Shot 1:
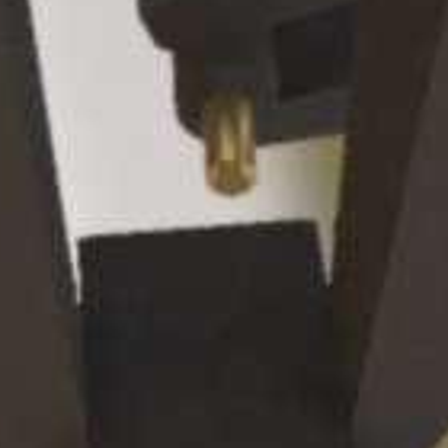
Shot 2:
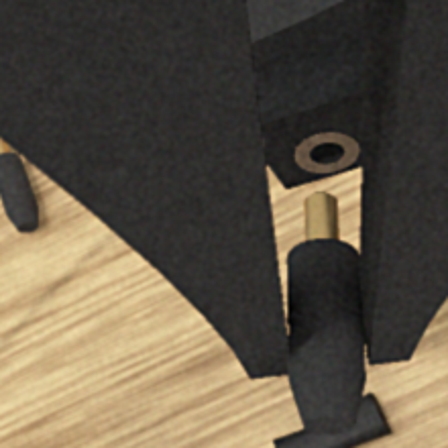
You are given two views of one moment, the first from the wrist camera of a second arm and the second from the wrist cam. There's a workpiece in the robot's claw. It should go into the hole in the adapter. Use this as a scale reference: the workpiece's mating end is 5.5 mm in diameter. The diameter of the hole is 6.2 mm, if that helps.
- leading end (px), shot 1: (231, 184)
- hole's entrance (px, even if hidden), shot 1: (170, 302)
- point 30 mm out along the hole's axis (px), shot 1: (146, 71)
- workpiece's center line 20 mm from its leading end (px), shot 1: (222, 47)
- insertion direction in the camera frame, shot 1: [0.11, 0.90, -0.43]
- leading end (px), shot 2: (320, 198)
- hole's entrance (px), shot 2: (327, 153)
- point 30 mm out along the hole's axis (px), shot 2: (347, 307)
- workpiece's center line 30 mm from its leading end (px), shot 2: (327, 370)
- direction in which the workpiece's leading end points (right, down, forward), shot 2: [-0.05, -0.91, 0.41]
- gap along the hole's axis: 13.8 mm
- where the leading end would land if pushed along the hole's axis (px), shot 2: (311, 128)
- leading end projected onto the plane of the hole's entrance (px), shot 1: (246, 296)
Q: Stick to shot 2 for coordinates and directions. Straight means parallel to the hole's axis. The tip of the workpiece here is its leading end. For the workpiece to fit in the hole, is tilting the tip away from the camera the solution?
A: No
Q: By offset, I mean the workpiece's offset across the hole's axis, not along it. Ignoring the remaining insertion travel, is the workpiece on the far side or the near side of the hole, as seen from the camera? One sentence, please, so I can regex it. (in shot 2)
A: It is on the near side.
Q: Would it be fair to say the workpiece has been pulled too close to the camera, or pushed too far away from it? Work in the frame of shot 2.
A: pulled
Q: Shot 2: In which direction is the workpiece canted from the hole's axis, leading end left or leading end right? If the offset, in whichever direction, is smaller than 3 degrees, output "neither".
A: right
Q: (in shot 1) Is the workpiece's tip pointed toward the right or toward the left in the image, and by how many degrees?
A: Toward the left, 2.8°
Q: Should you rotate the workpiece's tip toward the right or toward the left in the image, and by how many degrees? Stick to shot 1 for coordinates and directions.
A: Toward the right, 2.8°
